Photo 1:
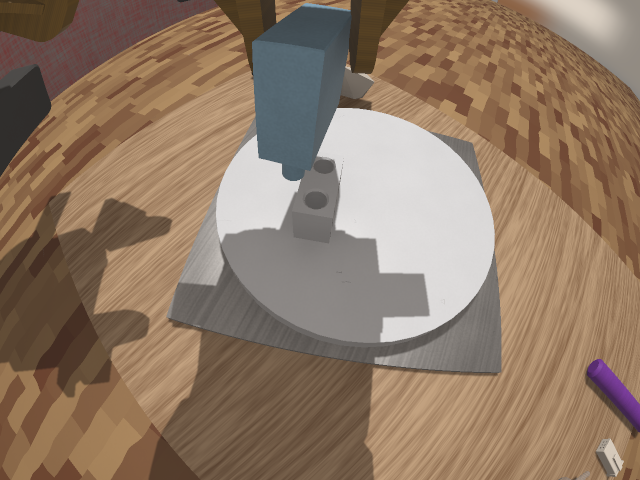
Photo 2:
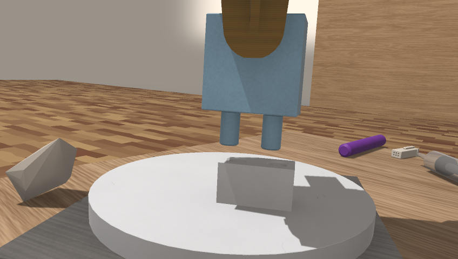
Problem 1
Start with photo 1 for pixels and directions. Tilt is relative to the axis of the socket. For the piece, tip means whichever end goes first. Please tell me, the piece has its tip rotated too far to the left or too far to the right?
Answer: Too far to the left.
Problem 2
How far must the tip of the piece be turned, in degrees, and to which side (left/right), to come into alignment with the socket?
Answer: 3 degrees, right
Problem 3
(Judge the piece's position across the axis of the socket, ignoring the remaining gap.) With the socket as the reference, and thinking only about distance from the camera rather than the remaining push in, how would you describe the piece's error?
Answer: Further from the camera than the target
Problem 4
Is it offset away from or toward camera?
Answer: Away
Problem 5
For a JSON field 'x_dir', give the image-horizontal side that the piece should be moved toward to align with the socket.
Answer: right
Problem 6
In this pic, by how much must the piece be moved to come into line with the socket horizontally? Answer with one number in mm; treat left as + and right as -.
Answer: -7.3 mm
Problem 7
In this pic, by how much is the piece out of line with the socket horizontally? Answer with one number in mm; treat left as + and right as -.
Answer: +7.3 mm
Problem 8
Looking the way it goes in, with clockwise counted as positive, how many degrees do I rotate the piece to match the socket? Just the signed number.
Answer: -5
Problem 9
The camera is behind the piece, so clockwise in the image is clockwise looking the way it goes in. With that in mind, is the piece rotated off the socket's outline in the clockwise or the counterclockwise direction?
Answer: It's rotated off in the clockwise direction.
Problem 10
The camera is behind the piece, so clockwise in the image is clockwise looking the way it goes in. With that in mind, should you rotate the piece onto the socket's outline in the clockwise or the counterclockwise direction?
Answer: Rotate it in the counterclockwise direction.
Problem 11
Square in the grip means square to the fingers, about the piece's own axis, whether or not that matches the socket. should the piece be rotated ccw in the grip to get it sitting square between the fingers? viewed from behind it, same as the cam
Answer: yes
